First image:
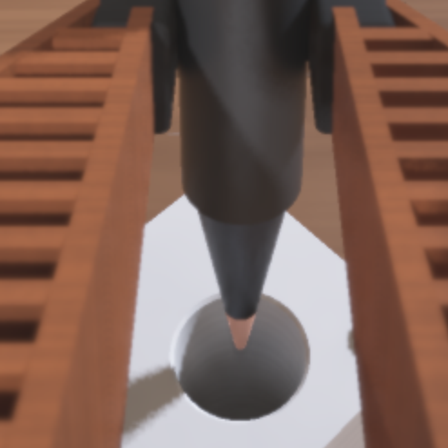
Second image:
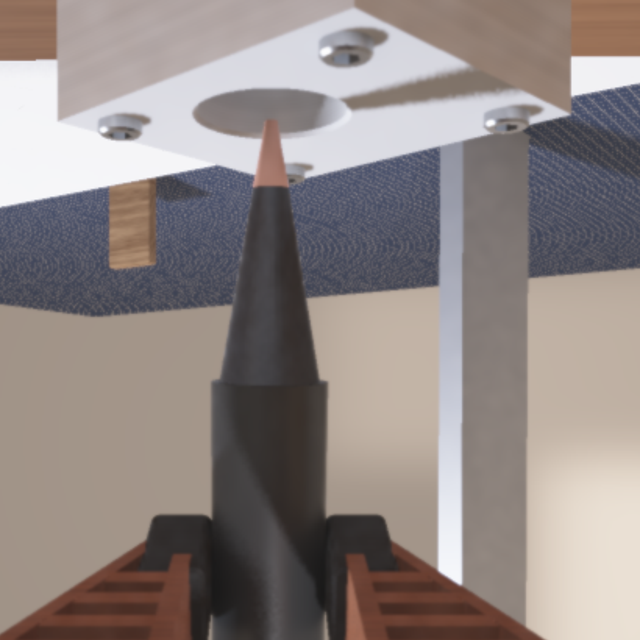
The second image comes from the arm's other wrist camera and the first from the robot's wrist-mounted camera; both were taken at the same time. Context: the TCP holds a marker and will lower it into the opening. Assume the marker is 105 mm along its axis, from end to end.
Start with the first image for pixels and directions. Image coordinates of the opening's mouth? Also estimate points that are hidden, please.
[240, 353]

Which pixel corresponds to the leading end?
[240, 344]

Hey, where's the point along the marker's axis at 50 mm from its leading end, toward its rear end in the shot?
[242, 64]

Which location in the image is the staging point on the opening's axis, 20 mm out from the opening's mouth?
[240, 270]

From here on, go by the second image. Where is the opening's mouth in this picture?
[271, 115]

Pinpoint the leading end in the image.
[271, 120]

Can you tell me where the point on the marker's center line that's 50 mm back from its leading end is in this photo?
[268, 522]

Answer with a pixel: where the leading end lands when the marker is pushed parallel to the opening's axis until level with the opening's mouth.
[271, 118]

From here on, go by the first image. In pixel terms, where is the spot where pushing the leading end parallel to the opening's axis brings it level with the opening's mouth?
[240, 345]

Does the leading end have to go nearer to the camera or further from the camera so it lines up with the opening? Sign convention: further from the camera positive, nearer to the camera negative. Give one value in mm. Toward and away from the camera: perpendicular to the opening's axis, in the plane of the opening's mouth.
-1.1

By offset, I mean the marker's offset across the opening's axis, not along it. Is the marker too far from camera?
Yes

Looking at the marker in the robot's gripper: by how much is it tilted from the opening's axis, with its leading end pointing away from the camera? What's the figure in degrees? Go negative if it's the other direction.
-7.3

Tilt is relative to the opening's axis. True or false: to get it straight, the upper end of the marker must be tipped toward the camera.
True
